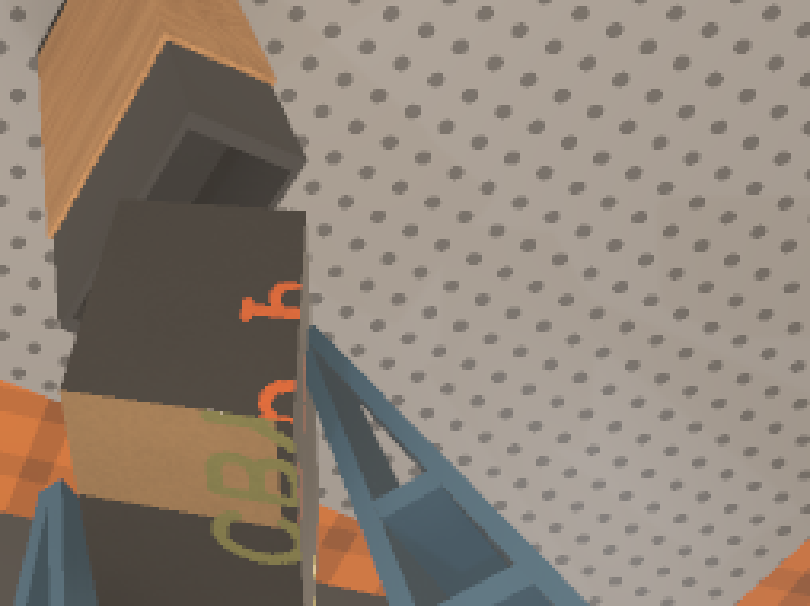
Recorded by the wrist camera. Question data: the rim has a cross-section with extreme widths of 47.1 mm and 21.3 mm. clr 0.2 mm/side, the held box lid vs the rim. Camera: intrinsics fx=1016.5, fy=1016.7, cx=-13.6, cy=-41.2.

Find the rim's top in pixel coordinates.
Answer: [178, 247]
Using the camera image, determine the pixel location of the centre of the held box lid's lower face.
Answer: [223, 348]
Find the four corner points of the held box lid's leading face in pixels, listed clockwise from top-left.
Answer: [119, 197], [306, 209], [319, 487], [155, 461]
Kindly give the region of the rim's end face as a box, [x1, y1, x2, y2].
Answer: [58, 111, 308, 368]
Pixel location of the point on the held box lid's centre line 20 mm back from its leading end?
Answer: [205, 470]
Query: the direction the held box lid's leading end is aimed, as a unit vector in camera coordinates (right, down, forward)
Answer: [0.31, -0.42, 0.85]
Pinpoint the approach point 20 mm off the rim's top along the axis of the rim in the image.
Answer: [198, 333]
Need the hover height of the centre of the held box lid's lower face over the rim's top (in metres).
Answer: 0.027
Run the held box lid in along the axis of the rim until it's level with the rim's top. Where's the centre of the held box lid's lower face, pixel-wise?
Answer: [191, 226]
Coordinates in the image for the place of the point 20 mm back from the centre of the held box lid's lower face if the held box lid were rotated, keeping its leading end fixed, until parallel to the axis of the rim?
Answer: [255, 468]
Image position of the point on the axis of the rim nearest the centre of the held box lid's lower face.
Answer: [207, 371]
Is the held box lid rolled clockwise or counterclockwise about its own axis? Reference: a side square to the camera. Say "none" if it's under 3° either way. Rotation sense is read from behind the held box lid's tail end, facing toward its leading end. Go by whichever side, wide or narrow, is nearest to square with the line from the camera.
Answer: Counterclockwise
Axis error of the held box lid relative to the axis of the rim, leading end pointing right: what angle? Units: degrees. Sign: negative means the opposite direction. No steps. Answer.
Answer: 17
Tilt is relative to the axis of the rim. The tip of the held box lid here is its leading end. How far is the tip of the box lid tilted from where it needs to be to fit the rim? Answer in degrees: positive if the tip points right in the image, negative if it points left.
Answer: +17°
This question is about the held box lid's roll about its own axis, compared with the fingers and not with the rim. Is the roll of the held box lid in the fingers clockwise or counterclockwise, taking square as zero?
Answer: Clockwise
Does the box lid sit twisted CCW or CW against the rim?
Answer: It sits twisted 33° CCW.
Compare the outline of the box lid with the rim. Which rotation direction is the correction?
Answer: Clockwise
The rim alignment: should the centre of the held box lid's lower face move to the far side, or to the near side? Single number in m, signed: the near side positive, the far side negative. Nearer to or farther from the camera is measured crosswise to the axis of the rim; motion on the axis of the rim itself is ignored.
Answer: -0.004
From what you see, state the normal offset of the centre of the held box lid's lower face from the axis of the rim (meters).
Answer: 0.005
